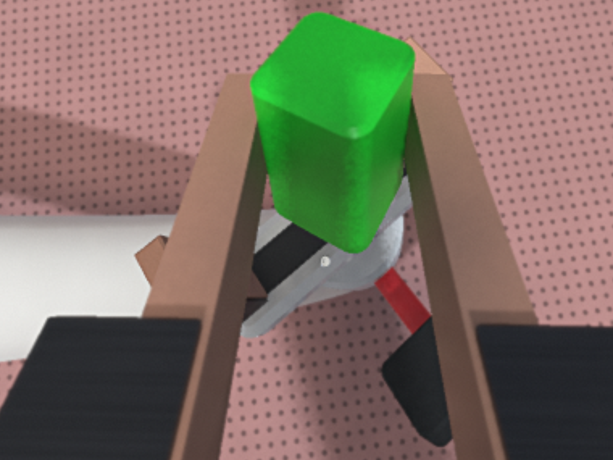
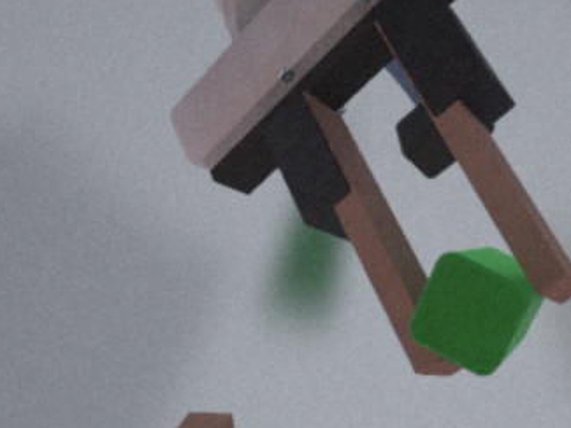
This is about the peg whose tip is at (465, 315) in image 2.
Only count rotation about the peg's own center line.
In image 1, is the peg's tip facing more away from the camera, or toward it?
away

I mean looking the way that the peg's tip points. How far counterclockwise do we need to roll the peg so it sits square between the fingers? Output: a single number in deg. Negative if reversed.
+29

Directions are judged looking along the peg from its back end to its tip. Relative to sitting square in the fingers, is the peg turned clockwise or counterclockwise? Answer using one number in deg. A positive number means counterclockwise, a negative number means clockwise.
-29
